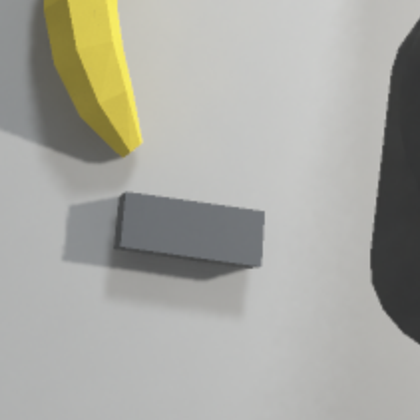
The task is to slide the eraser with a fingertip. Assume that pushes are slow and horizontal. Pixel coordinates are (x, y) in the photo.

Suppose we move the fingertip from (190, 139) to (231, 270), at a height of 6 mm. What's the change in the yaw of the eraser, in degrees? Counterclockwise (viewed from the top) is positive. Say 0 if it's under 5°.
-36
